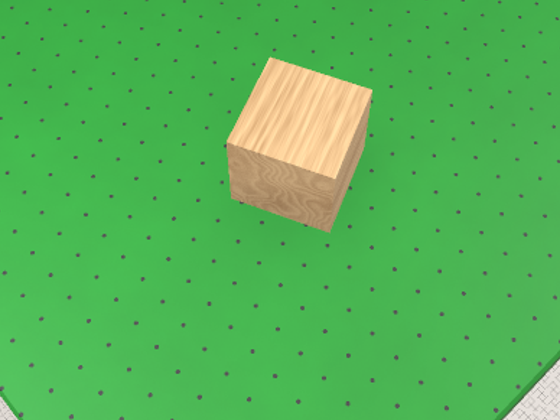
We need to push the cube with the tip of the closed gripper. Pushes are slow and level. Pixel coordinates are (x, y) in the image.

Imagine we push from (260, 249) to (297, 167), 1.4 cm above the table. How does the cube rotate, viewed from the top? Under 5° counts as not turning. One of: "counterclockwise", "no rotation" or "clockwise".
no rotation
